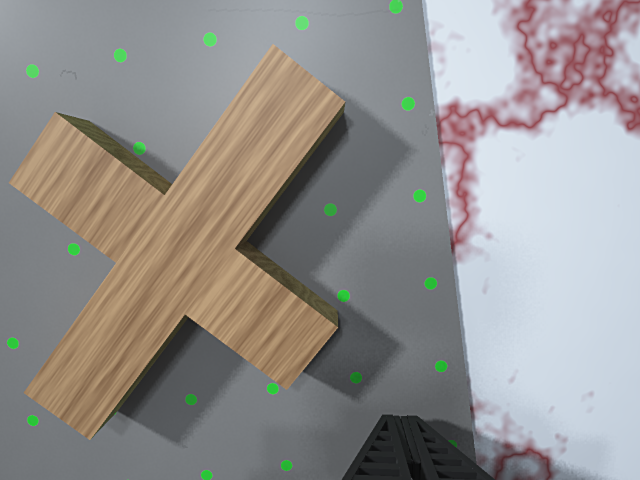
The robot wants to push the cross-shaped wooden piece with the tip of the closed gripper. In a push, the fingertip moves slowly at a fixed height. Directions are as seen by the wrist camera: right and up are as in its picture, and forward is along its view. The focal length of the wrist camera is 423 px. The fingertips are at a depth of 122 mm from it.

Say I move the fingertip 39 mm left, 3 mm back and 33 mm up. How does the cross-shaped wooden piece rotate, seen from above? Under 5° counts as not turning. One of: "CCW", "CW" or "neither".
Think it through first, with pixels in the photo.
The push goes from (399, 423) to (262, 312).
In the photo, it goes mostly left.
The center of mass is at (185, 251).
The push's line passes through the center of mass.
Pushing left, through the center of mass, slides it with almost no turn.
Answer: neither
